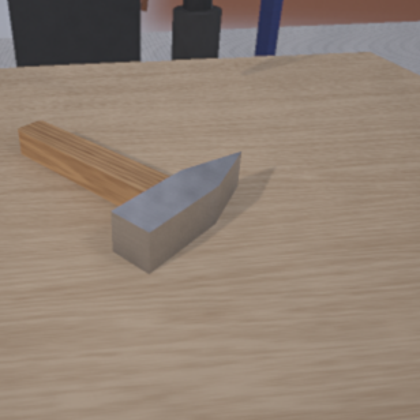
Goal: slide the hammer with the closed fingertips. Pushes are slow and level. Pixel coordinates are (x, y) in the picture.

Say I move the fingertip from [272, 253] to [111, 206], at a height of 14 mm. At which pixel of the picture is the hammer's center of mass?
[171, 204]

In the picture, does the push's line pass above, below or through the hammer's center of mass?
Below it

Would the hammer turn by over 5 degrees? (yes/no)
yes
